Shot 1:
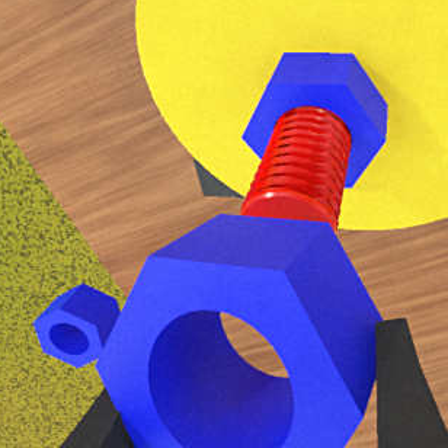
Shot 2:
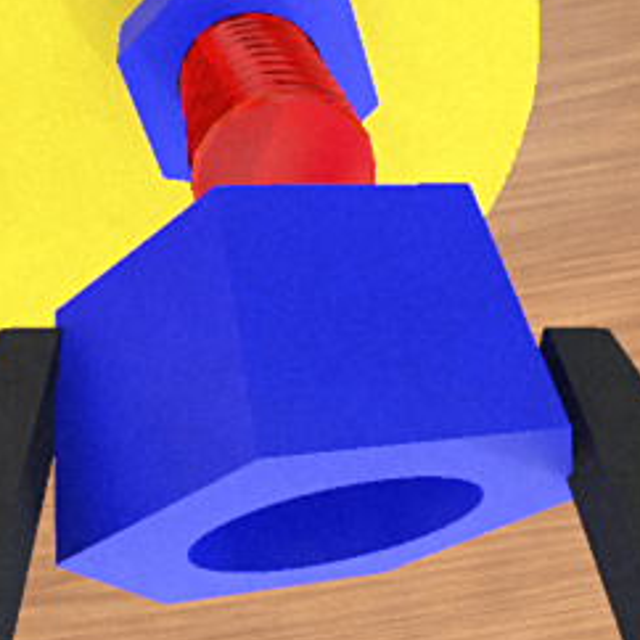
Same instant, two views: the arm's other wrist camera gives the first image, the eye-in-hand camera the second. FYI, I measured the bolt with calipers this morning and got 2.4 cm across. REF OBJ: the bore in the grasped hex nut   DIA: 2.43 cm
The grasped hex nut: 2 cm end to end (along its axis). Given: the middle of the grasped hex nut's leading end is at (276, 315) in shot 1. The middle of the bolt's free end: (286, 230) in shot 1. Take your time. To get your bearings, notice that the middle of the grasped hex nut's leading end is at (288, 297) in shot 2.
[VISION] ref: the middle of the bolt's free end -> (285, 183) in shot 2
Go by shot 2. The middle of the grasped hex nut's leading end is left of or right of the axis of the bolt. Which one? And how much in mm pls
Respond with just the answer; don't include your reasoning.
Left, 3.4 mm
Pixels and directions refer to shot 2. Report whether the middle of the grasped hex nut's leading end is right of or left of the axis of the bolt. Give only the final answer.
Left
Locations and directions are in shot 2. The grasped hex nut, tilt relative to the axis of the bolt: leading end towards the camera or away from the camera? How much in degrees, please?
Towards, 28°
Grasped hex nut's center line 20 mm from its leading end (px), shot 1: (219, 388)
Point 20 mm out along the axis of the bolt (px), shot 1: (264, 308)
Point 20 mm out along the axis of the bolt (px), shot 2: (317, 275)
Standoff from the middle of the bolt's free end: 22.3 mm
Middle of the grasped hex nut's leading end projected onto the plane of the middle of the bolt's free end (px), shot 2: (259, 190)
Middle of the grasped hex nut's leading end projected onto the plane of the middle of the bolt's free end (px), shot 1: (298, 226)
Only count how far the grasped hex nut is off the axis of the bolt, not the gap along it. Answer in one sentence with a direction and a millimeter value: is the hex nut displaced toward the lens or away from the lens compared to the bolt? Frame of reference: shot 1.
It is displaced 2.2 mm toward the lens.
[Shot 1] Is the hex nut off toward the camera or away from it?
toward
